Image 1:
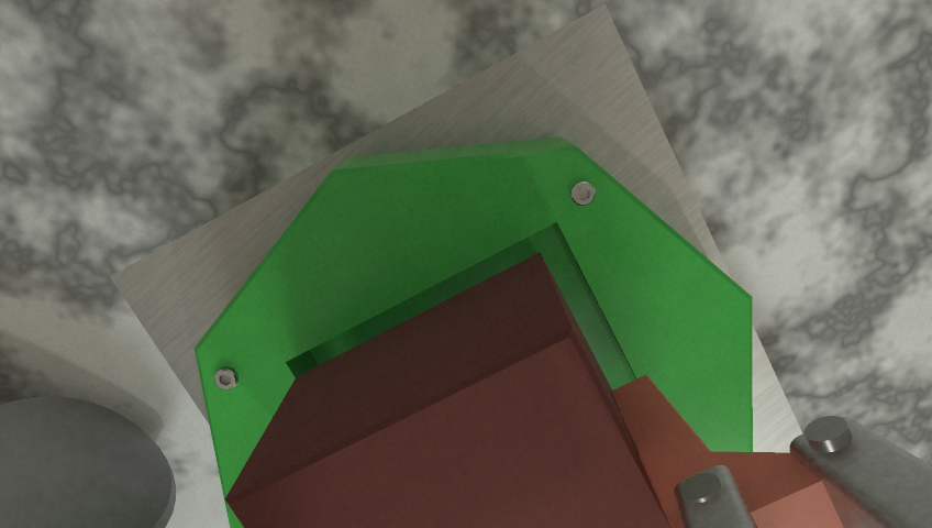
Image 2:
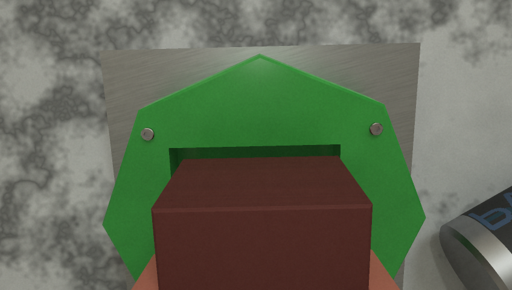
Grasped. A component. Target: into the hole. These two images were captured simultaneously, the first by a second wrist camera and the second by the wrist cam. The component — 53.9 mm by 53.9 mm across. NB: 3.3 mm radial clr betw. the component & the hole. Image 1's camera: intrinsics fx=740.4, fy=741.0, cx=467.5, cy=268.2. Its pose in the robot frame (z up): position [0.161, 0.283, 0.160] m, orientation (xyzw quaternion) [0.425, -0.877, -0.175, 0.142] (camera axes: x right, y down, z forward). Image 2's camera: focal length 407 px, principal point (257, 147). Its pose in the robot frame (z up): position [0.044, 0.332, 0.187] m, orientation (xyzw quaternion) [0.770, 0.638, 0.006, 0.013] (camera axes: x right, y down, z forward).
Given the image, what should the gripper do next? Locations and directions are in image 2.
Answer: It's lined up and straight, so slide it straight in.
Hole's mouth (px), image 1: (489, 419)
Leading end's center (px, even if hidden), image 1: (480, 426)
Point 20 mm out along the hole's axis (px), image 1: (492, 469)
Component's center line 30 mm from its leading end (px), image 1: (483, 510)
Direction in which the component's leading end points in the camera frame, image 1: [0.00, -0.25, 0.97]
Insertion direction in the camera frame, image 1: [0.00, -0.25, 0.97]
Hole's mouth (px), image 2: (256, 225)
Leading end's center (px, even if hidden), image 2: (262, 227)
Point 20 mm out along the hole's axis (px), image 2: (256, 252)
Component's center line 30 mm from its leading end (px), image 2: (263, 272)
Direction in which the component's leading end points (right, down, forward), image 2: [0.00, -0.25, 0.97]
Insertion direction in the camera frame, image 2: [0.00, -0.25, 0.97]
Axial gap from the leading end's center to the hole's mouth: 1.5 mm
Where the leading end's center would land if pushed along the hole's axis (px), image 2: (262, 225)
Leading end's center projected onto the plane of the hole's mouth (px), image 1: (480, 423)

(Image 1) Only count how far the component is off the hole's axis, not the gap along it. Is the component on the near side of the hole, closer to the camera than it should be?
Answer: No

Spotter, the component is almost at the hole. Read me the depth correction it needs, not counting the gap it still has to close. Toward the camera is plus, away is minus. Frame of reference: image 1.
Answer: +0.7 mm

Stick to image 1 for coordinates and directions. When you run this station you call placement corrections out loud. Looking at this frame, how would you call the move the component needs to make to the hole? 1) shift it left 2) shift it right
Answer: 2

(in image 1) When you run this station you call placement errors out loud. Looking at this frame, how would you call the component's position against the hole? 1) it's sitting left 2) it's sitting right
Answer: 1
